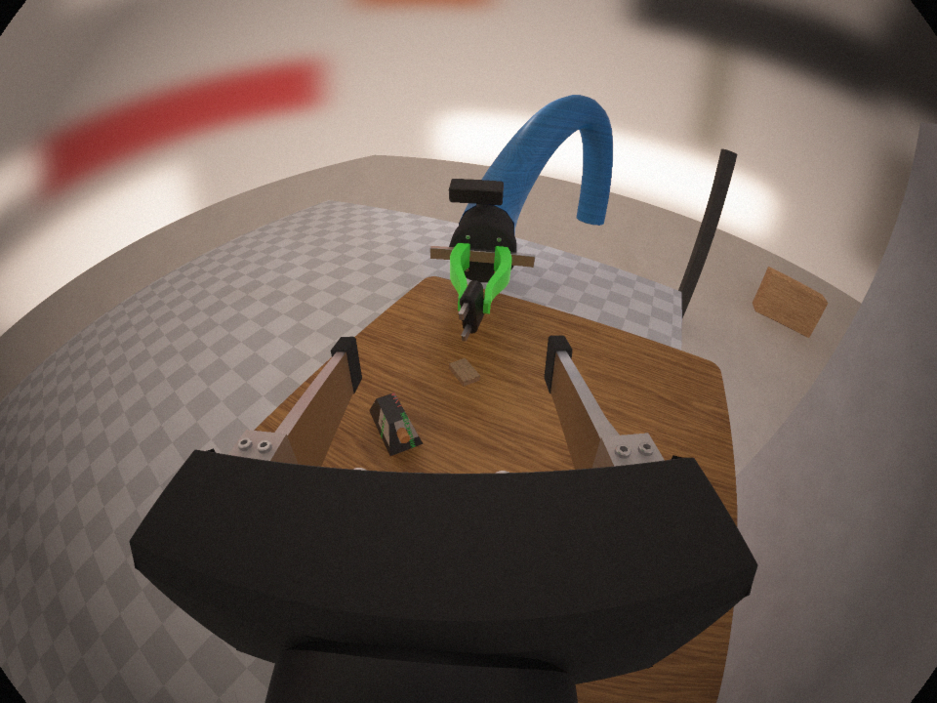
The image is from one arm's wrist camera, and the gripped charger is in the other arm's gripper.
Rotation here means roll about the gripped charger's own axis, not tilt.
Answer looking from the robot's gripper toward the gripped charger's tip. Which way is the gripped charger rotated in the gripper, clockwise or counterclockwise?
clockwise
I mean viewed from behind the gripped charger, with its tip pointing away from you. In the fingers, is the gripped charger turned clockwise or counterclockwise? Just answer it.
clockwise
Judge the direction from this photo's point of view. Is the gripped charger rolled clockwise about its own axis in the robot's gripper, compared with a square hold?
no
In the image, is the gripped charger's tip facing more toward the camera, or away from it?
toward
